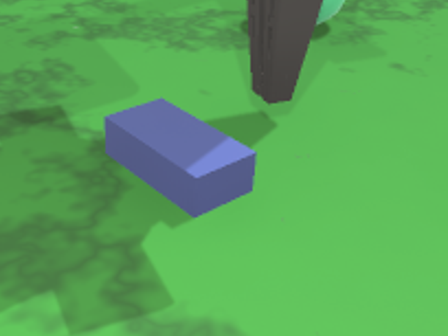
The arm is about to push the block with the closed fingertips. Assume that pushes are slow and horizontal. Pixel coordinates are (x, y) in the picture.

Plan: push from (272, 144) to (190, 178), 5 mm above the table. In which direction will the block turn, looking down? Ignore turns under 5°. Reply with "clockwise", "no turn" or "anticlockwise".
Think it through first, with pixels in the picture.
In the picture, it goes mostly left.
The center of mass is at (176, 152).
The push's line passes below the center of mass.
Pushing left, below the center of mass, turns it clockwise.
Answer: clockwise
